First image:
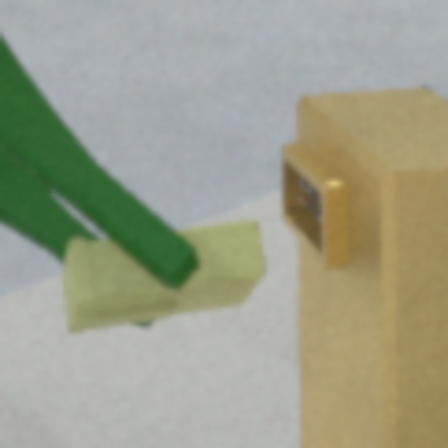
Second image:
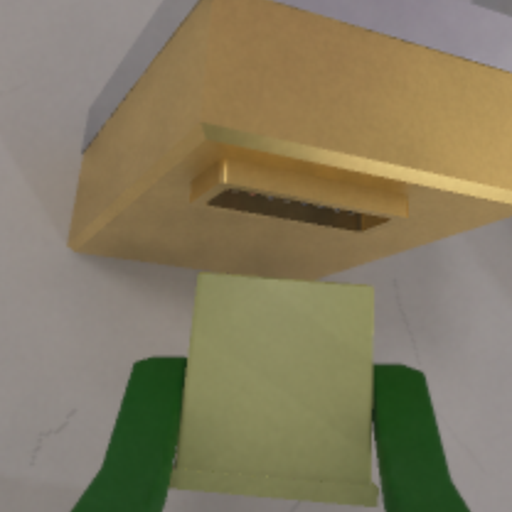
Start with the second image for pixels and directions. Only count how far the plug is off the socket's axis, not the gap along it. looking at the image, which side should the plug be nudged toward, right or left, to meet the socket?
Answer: right
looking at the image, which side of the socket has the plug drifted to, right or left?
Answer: left
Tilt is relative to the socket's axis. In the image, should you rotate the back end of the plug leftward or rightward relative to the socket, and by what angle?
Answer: Rightward, 2°
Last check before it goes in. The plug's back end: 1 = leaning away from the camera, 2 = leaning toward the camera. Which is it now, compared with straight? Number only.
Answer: 1
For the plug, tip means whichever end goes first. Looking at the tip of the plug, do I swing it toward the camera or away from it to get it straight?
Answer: Away
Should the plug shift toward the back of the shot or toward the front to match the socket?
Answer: Toward the front
